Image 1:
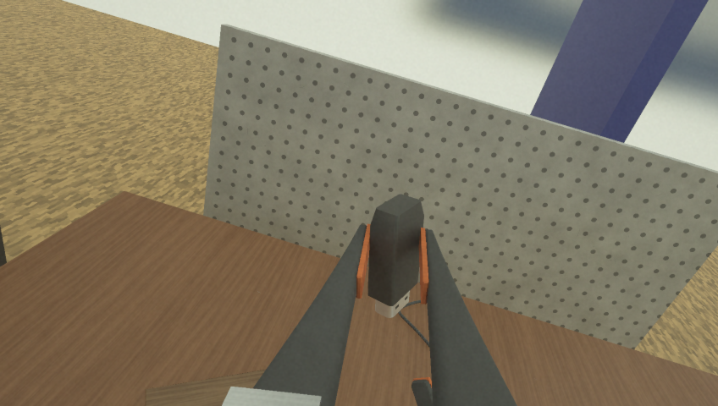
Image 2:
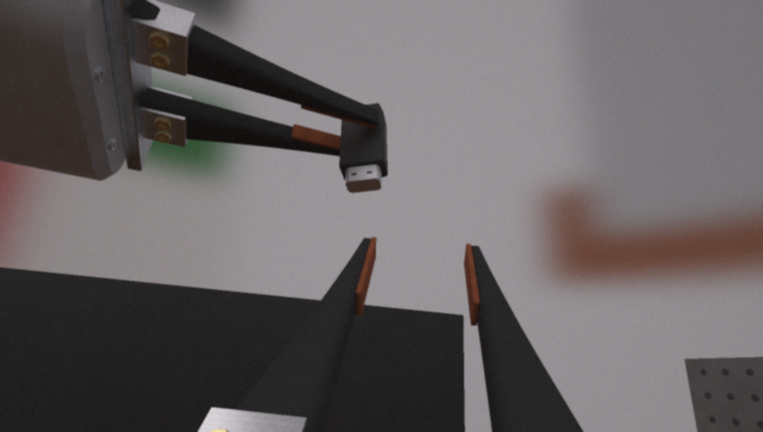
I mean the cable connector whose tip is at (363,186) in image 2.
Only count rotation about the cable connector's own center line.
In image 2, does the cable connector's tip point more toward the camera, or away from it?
toward
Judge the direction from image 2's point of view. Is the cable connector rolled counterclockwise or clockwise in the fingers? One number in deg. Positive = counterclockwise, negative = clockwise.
+31
